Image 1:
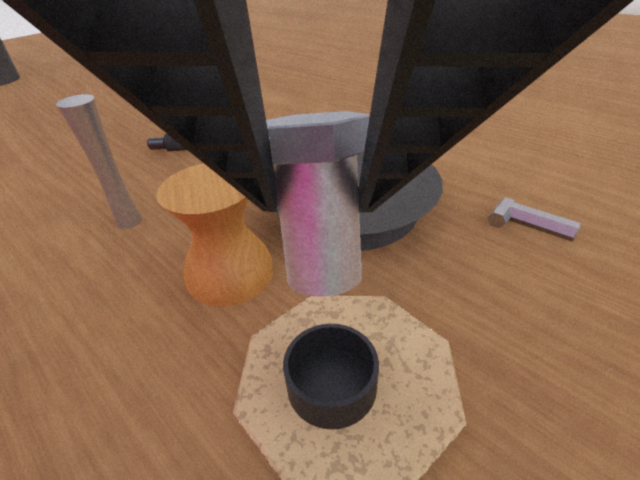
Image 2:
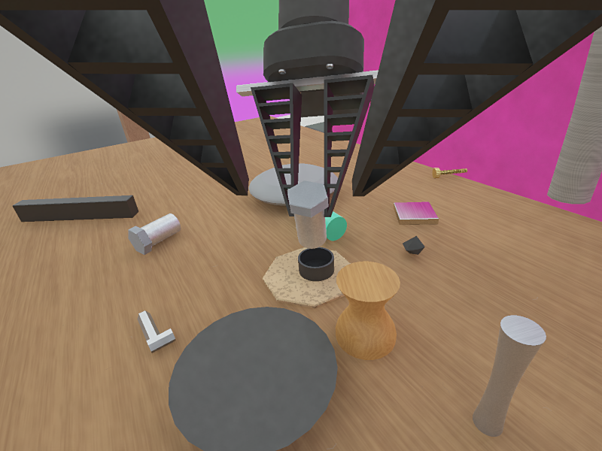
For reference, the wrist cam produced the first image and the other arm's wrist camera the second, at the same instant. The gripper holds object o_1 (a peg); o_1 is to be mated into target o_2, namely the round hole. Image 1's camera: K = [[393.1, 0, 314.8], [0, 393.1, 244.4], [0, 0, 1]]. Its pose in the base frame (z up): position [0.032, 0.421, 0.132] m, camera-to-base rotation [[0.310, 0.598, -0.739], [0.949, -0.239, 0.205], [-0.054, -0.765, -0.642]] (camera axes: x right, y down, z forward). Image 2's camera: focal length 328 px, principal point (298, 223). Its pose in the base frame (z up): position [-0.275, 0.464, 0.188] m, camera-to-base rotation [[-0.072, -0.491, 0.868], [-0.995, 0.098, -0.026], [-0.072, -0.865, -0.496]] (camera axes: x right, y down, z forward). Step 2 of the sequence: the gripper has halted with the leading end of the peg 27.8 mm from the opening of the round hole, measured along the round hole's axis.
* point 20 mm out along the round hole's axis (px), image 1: (328, 323)
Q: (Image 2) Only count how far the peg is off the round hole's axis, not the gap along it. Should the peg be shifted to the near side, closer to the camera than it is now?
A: No
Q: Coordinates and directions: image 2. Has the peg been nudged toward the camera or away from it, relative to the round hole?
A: Toward it
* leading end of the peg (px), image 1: (324, 277)
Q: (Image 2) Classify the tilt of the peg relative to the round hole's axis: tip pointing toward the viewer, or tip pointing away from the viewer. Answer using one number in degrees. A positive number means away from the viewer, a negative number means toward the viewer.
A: 17
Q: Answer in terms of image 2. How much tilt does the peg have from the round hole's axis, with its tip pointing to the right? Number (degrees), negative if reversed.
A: 2
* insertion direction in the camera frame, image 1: [0.05, 0.76, 0.64]
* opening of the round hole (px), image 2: (315, 257)
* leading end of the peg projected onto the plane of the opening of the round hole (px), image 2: (313, 265)
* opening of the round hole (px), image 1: (330, 361)
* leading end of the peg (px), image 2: (312, 237)
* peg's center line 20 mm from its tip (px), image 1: (319, 216)
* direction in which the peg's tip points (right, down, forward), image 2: [0.11, 0.68, 0.72]
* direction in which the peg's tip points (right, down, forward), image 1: [0.08, 0.92, 0.39]
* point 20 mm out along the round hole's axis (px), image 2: (314, 237)
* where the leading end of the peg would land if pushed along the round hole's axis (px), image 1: (327, 332)
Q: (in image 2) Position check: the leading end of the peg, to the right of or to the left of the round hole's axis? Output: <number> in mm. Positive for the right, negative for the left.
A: -2
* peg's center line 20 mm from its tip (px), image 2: (310, 220)
